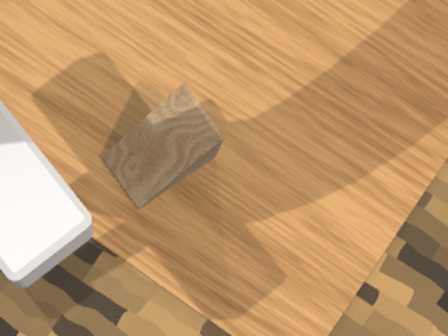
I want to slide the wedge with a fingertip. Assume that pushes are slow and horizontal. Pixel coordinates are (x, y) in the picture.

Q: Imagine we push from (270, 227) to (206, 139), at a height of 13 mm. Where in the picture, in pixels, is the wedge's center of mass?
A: (171, 143)

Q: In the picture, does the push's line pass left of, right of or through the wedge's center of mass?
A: Right of it

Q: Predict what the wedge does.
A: It slides, and turns counterclockwise by about 30° (seen from above).
